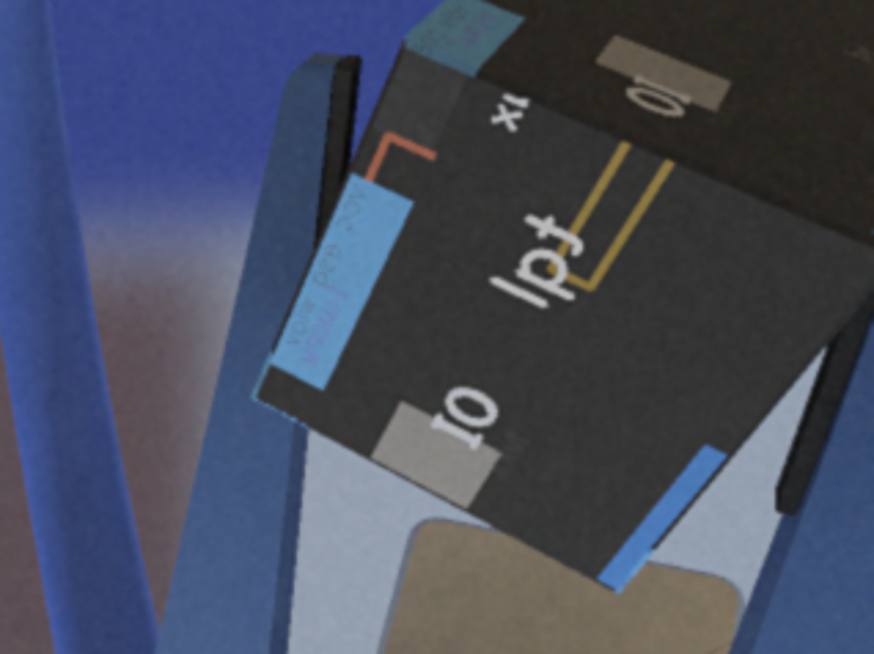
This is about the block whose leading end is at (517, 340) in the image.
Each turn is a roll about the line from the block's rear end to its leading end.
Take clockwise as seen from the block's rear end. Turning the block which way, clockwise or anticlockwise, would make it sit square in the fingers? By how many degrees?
17 deg clockwise
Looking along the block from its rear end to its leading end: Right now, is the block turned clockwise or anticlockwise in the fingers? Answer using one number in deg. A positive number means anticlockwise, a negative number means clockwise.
17
